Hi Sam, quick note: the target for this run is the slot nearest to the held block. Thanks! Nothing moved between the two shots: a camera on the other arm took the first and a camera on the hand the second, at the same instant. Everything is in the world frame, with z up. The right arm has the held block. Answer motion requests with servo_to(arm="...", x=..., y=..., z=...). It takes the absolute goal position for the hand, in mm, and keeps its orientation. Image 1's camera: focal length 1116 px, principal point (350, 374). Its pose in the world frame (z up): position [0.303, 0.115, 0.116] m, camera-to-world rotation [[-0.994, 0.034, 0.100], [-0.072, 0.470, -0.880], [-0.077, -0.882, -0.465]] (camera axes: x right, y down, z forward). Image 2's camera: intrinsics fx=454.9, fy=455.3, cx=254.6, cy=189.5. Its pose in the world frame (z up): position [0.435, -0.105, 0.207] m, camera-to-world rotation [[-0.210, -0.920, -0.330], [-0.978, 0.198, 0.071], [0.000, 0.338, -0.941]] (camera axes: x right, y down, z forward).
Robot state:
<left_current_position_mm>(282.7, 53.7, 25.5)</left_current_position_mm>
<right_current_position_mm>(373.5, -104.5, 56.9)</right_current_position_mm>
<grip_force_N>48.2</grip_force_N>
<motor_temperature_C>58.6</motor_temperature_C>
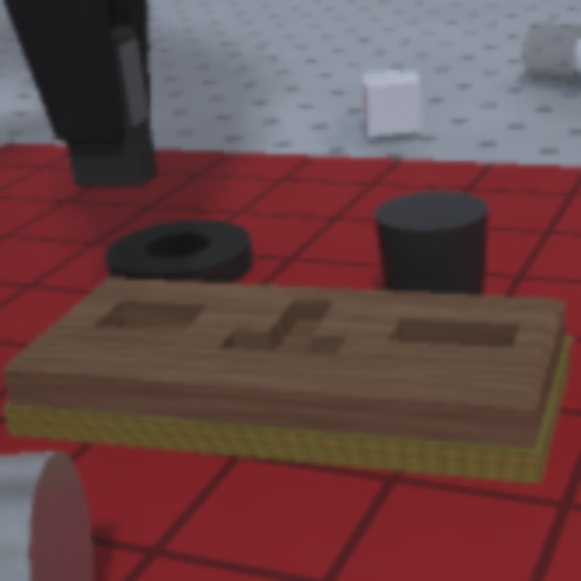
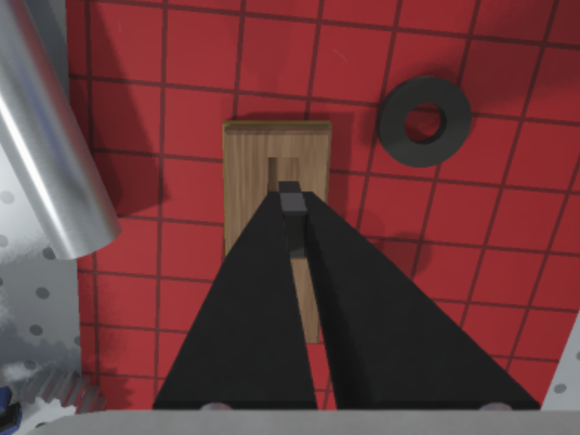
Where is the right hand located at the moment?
(373.5, -104.5, 56.9)
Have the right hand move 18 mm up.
servo_to(arm="right", x=373.5, y=-104.5, z=74.9)
